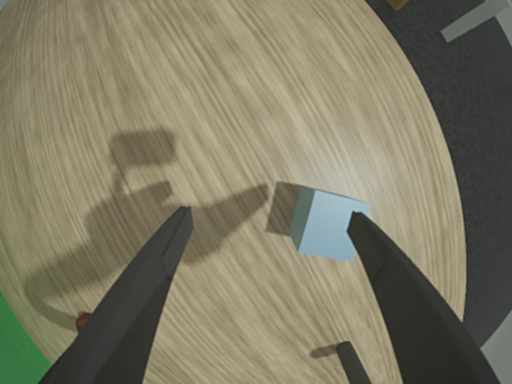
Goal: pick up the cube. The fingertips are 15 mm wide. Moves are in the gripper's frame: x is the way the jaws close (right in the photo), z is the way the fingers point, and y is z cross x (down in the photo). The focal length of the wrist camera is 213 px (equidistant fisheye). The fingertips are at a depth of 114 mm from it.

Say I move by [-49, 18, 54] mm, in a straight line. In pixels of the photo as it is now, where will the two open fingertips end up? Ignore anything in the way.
[158, 196] and [261, 201]

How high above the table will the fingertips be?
40 mm

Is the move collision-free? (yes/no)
yes

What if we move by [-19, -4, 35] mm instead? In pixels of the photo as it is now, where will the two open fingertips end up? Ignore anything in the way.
[179, 183] and [307, 188]

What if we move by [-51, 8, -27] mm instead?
[99, 248] and [260, 266]
